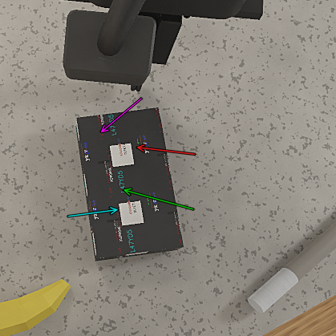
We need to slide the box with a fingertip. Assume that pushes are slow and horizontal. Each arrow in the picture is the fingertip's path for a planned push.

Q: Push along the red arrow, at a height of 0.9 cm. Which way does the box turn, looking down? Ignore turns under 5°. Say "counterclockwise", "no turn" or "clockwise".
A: counterclockwise
